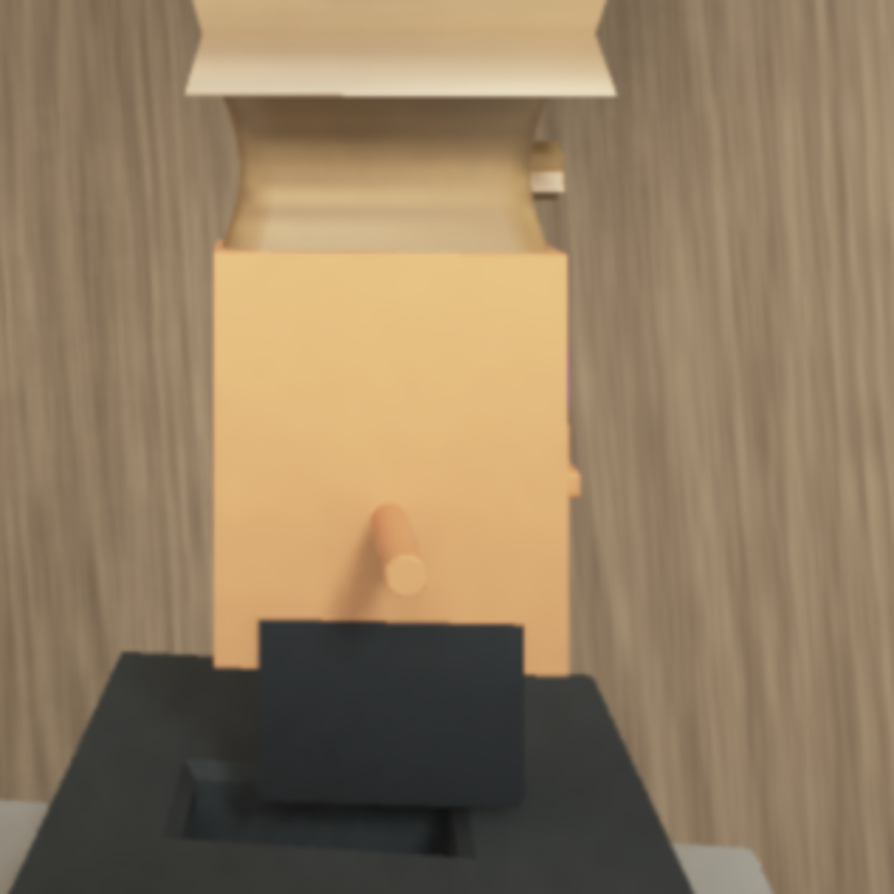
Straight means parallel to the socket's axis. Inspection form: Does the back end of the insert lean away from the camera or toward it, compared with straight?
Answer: The back end leans 3° toward the camera.
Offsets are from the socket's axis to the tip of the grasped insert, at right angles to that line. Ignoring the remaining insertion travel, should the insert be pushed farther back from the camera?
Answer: No.
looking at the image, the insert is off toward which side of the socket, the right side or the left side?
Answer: the right side
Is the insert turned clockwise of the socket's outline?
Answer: No.
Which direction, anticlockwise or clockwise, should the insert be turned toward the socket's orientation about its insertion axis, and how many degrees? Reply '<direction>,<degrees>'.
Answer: clockwise,4
